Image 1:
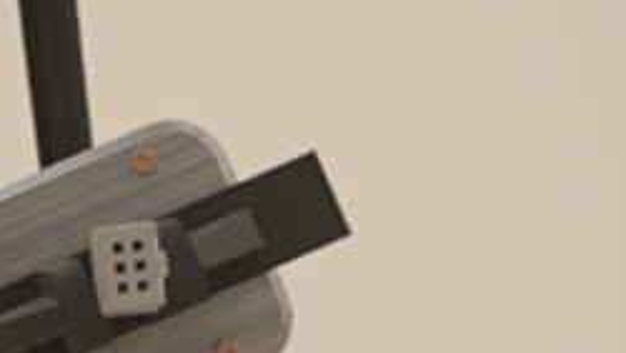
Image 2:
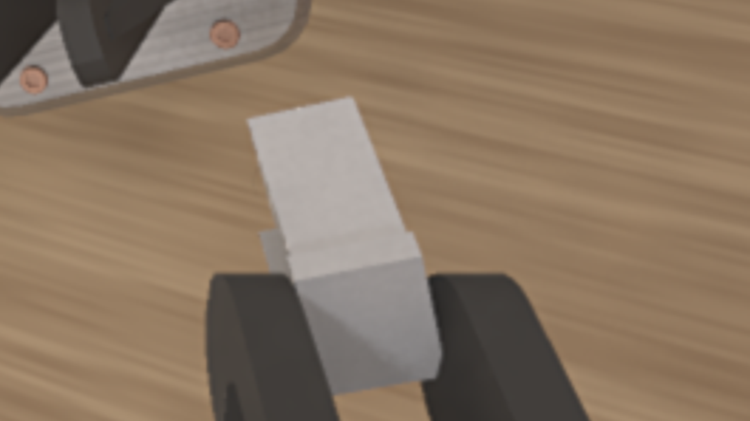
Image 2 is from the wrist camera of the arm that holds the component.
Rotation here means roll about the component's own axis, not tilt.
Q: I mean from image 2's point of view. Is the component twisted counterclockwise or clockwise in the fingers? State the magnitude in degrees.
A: Counterclockwise, 17°
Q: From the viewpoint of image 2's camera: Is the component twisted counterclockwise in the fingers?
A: Yes
